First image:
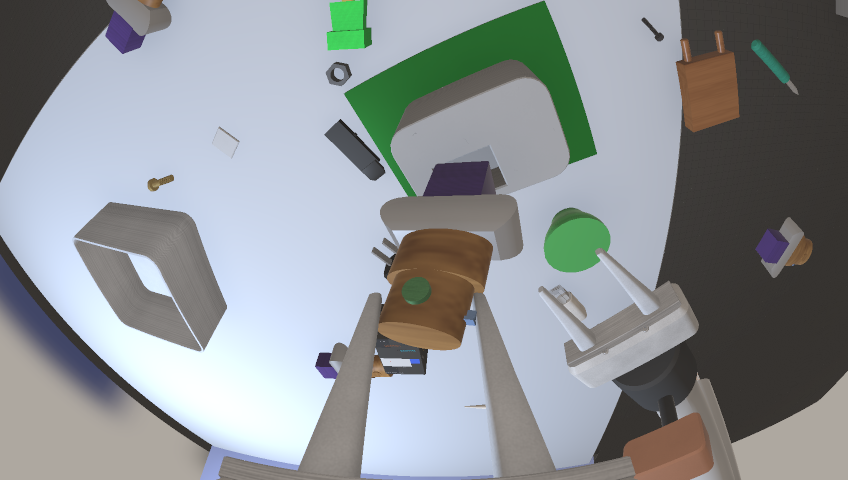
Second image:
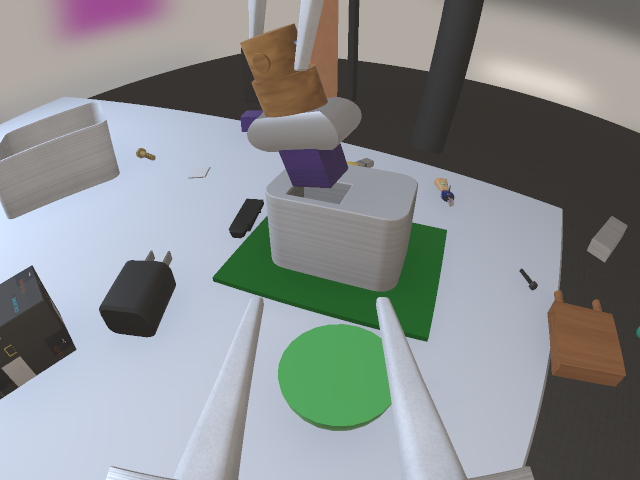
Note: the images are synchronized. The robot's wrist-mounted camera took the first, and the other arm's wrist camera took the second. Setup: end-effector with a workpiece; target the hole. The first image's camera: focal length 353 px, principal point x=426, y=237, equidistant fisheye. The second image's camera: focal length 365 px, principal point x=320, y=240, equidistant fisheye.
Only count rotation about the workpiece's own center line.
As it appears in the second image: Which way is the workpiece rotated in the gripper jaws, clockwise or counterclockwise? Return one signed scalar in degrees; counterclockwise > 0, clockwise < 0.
17.7

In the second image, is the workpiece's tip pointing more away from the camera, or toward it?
away

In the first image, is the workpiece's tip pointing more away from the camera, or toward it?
away

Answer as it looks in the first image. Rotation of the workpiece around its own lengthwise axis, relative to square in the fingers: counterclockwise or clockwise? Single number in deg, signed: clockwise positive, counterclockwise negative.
-17.7

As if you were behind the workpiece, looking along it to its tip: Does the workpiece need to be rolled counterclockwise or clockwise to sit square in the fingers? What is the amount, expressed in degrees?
clockwise, 17.7°
